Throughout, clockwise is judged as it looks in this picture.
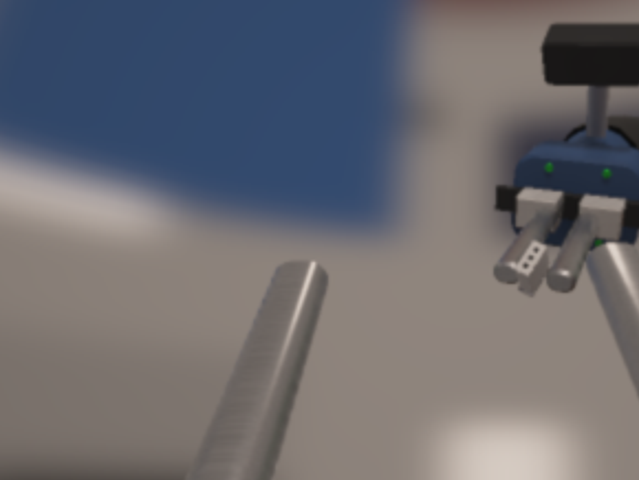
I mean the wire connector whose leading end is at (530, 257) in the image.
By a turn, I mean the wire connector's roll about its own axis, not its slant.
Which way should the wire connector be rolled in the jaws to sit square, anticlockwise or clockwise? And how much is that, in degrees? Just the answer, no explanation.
Anticlockwise, 19 deg
